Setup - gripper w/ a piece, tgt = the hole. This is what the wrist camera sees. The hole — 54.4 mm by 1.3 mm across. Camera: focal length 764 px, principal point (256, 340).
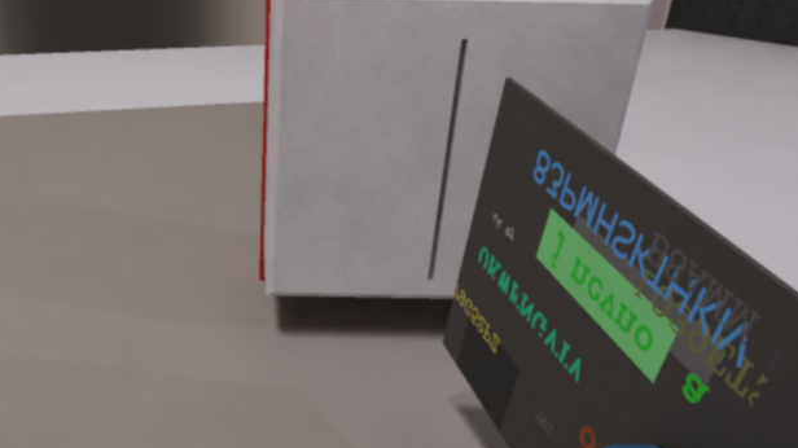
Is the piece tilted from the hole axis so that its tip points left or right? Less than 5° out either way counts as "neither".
left

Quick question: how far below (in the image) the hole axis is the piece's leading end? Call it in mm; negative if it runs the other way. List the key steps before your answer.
Tip at (472, 225), hole at (446, 169)
Gap along the axis ≈ 35.3 mm
Pushed straight in, it lands at (432, 169)
Its miss has a component of 0.3 px toward the bottom of the picture
Scale that way ≈ 4.46 px/mm
Offset = 0.3 / 4.46 = 0.1 mm
Final answer: +0.1

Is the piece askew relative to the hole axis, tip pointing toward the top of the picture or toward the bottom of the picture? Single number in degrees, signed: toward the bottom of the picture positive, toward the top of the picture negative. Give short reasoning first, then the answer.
Tip at (472, 225)
50 mm back along its center line: (632, 412)
If it were straight, that would be at (573, 366)
The difference has a component of 55.4 px toward the bottom of the picture
At about 6.82 px/mm, that's 55.4 / 6.82 = 8.1 mm
Its tail end leans asin(8.1 / 50) = 9° that way, so its tip points toward the top of the picture
Final answer: -9
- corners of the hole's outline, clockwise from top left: (460, 44), (467, 44), (433, 277), (428, 277)
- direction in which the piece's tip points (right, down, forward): [-0.21, -0.61, 0.77]
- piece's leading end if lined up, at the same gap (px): (489, 225)
